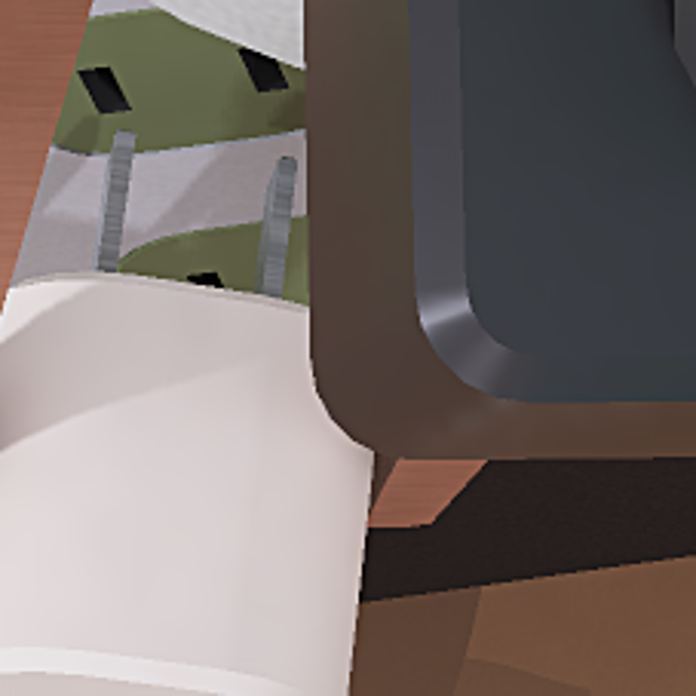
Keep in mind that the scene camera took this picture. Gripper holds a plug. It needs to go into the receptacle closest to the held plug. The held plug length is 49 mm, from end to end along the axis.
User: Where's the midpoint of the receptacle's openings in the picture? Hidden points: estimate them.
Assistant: (184, 79)
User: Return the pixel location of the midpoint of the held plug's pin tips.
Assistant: (202, 158)
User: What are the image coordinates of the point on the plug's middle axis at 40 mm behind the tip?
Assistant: (139, 628)
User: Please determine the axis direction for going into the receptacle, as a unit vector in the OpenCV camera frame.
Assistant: [-0.14, -0.88, 0.45]
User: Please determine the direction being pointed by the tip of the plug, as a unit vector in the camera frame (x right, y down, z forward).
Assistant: [0.02, -0.89, 0.45]
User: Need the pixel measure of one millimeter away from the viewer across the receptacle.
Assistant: 6.2
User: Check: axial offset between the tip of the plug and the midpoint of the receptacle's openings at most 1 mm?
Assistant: No
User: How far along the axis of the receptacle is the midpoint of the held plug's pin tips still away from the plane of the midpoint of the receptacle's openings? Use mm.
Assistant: 6 mm
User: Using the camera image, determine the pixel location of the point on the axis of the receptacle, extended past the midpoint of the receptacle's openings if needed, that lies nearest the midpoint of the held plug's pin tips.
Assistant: (186, 146)
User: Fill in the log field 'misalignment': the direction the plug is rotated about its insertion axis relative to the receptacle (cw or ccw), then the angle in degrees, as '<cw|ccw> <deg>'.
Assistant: cw 22
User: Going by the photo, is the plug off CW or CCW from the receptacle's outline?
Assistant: It's off 22° CW.
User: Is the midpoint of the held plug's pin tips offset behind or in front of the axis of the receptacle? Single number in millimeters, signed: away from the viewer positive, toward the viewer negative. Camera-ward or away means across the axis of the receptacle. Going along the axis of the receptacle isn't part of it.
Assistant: 2
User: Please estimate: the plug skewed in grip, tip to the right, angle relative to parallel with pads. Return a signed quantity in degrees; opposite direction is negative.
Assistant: 10
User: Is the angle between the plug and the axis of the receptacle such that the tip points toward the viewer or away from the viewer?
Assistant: Toward
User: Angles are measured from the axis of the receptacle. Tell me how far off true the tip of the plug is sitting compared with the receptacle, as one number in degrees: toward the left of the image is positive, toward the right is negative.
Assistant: -9°
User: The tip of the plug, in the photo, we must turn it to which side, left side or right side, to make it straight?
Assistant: left
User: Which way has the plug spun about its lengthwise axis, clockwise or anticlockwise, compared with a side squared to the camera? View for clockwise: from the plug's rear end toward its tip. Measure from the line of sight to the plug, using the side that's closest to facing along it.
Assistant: Clockwise
